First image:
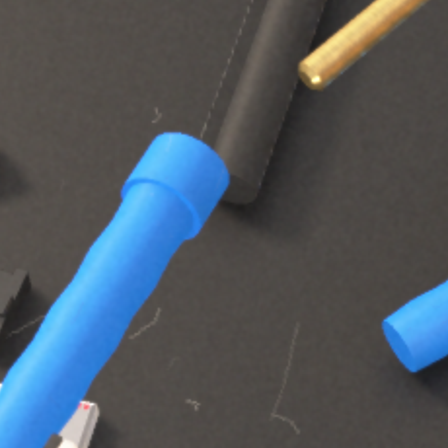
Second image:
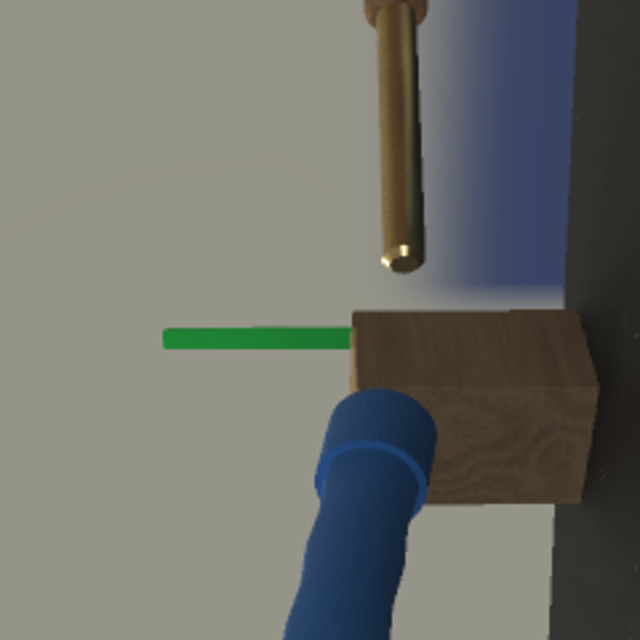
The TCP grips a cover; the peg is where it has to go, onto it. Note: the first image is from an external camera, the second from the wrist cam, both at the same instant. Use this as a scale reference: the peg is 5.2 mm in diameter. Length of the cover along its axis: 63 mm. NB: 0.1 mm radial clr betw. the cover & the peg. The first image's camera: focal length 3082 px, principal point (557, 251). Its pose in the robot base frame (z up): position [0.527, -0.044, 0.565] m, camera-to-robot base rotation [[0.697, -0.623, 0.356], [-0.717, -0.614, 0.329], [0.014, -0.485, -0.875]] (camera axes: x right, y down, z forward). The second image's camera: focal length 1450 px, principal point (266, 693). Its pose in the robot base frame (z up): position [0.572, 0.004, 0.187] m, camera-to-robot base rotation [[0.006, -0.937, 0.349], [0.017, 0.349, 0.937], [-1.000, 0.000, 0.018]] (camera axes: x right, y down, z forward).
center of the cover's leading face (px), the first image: (191, 163)
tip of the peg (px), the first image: (306, 80)
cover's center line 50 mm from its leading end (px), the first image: (27, 414)
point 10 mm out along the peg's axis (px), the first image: (257, 120)
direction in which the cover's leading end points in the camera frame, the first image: [0.38, -0.71, 0.60]
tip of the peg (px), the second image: (404, 264)
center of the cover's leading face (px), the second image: (382, 432)
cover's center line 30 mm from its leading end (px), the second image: (342, 613)
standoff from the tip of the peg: 23.0 mm
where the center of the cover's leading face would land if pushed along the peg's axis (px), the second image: (378, 265)
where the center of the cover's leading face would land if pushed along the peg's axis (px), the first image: (305, 68)
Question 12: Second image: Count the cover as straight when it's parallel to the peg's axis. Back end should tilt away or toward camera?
away
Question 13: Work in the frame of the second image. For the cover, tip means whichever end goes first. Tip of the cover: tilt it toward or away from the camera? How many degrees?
Toward, 22°
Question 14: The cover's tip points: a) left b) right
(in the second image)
b
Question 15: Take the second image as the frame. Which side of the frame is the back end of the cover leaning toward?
Left
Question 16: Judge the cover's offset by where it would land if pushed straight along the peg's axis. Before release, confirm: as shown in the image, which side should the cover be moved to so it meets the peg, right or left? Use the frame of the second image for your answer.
Right
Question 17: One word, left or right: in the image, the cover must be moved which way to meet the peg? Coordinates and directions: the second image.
right
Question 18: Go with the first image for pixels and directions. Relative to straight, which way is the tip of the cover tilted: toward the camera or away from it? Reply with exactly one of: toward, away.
away
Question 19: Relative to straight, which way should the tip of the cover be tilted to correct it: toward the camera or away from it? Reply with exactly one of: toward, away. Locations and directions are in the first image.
toward
